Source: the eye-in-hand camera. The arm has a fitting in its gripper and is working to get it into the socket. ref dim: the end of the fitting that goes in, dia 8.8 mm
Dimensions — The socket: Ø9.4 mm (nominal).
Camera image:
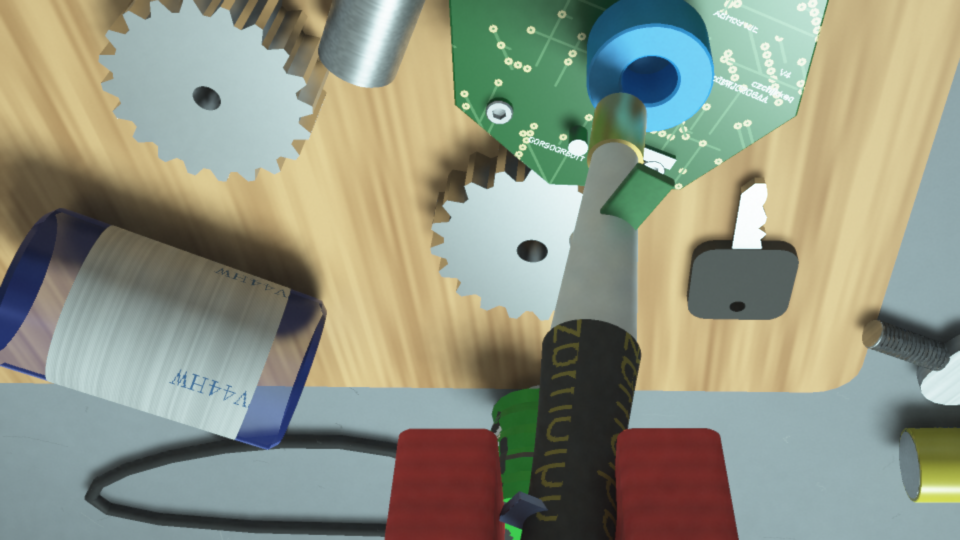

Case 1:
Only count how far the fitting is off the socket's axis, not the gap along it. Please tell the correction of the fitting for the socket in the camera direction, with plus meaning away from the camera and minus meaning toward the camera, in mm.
-2.8 mm

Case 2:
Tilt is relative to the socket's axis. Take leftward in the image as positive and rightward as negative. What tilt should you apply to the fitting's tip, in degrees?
5°

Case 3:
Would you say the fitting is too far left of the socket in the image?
Yes

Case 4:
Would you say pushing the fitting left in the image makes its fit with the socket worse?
Yes

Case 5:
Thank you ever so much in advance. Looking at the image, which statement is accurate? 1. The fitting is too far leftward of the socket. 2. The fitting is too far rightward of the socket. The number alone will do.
1
